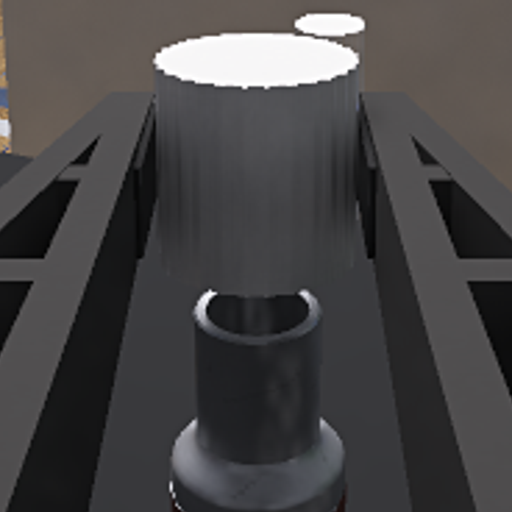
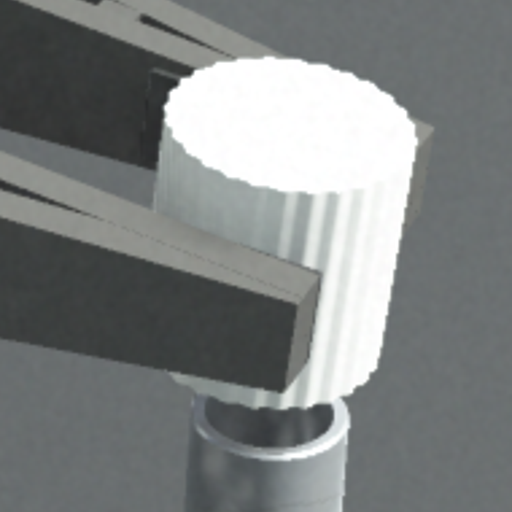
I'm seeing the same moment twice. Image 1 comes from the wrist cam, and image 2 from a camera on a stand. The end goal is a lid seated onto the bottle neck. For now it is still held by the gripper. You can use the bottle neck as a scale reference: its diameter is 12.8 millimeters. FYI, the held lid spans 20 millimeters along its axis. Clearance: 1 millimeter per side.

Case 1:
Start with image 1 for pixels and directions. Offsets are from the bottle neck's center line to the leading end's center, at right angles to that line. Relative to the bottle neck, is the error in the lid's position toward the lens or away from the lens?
Toward the lens
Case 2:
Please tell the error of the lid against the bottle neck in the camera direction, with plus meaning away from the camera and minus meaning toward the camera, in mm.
-1.3 mm
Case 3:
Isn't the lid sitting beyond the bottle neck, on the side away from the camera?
No
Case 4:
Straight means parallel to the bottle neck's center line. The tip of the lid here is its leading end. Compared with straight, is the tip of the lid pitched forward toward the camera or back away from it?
The tip is pitched forward toward the camera.
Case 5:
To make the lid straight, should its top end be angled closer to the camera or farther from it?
It should be angled closer to the camera.
